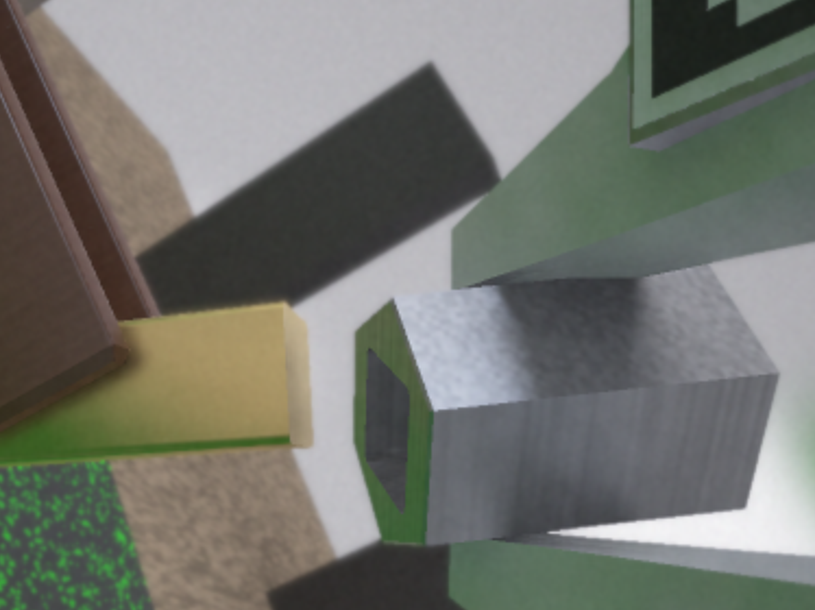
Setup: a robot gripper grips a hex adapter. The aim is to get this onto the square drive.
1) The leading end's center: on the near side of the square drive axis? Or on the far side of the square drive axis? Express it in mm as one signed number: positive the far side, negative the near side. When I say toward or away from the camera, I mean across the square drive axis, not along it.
6.3
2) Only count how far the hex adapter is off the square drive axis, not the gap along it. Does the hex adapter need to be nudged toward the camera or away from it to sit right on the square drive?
Toward it
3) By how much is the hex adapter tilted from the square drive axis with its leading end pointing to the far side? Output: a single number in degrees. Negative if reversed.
-22
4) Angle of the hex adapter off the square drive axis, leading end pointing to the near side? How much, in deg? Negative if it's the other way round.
22
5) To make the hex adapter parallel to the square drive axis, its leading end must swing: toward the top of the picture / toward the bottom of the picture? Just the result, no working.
Up
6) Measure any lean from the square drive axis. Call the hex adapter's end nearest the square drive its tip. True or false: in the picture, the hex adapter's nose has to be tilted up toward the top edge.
True
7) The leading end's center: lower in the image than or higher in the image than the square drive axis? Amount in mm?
Lower, 5.4 mm
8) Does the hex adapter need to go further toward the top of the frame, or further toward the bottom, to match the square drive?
Further toward the top
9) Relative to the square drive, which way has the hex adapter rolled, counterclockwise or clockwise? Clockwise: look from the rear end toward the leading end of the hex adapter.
Counterclockwise
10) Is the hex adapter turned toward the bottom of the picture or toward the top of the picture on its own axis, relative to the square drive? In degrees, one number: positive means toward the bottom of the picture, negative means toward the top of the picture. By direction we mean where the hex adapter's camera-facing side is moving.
29
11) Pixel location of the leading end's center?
[385, 428]
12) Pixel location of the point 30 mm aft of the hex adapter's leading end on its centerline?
[680, 396]
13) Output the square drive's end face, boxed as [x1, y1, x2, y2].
[282, 299, 314, 448]
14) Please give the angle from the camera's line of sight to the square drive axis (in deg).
80°
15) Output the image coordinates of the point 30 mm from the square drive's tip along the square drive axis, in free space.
[658, 347]
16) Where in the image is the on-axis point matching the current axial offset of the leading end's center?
[375, 372]
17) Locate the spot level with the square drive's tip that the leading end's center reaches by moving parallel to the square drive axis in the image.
[314, 433]
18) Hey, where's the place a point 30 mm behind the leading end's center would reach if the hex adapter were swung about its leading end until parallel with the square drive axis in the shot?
[737, 404]
